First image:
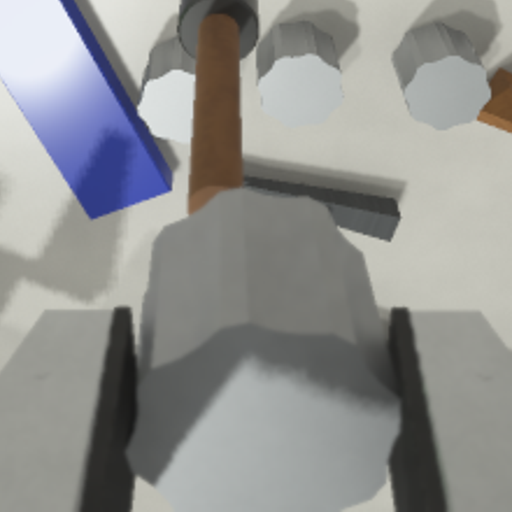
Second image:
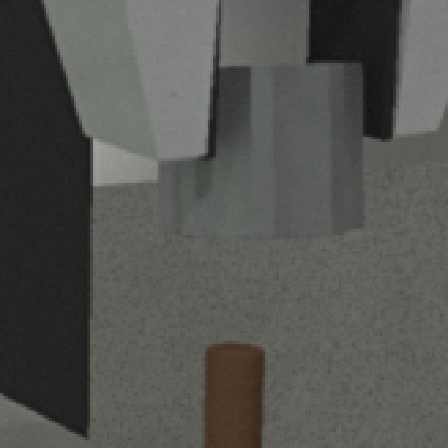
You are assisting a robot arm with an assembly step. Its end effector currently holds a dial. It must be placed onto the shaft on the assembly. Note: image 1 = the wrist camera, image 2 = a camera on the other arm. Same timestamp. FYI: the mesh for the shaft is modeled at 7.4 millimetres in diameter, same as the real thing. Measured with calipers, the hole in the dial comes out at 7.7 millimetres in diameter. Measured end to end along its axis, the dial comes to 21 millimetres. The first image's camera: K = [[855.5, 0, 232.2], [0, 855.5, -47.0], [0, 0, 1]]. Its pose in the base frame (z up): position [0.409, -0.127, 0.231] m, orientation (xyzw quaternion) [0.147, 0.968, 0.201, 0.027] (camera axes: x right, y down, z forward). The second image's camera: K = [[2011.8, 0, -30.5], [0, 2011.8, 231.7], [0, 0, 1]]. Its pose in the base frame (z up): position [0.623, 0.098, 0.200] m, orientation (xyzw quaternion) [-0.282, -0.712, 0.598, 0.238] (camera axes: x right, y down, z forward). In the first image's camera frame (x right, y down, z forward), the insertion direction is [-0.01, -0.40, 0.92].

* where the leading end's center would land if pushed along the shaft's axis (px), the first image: (251, 197)
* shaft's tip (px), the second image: (235, 349)
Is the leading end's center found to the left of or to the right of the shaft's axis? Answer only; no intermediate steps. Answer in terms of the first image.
right
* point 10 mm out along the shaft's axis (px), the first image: (214, 265)
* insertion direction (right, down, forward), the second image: [0.00, 0.99, 0.17]
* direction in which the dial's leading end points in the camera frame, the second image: [0.03, 1.00, 0.08]
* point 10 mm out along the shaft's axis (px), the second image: (237, 270)
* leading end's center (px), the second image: (261, 230)
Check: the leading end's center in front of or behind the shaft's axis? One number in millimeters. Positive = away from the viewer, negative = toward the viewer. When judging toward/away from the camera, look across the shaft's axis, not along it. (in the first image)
-2
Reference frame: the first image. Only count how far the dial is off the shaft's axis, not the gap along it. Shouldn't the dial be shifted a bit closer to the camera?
No
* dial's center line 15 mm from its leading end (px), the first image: (261, 387)
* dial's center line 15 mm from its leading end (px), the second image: (259, 109)
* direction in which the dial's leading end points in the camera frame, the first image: [-0.02, -0.31, 0.95]
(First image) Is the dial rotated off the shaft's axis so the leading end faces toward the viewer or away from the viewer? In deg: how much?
away, 5°
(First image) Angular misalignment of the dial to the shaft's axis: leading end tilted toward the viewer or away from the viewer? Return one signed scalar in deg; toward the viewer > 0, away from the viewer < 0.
-5
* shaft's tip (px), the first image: (215, 208)
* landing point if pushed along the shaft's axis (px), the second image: (258, 343)
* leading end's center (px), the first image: (254, 282)
